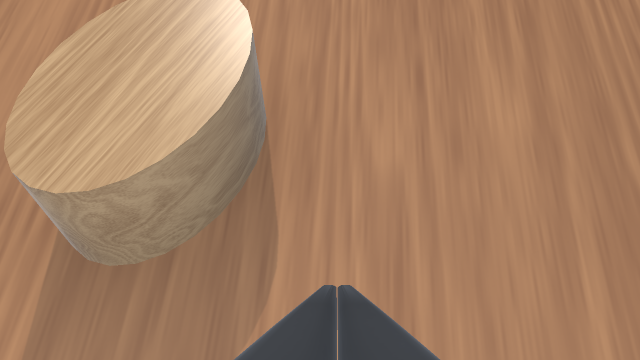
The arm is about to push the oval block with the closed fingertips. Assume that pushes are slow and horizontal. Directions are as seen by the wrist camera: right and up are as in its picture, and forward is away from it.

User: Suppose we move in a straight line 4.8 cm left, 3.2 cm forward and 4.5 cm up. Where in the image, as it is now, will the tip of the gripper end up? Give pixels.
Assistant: (161, 114)

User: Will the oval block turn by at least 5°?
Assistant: No

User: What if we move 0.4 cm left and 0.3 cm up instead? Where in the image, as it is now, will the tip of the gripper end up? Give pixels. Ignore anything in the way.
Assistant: (320, 282)

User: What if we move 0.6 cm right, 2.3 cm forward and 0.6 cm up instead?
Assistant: (358, 259)
